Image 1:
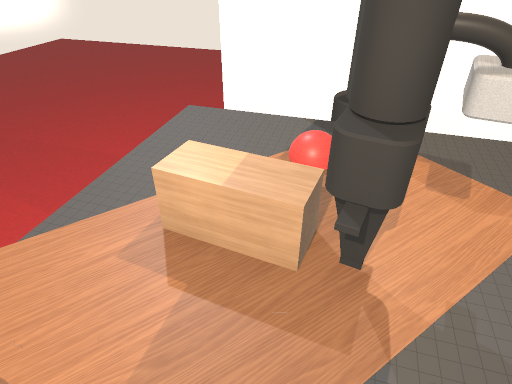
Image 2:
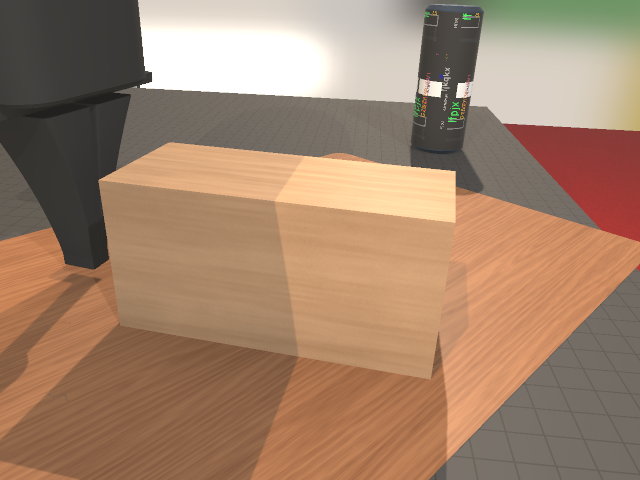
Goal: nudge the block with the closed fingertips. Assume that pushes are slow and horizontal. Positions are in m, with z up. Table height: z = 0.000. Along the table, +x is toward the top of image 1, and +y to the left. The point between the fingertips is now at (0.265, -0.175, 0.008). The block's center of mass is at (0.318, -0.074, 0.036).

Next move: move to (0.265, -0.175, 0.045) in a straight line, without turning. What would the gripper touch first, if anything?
Nothing
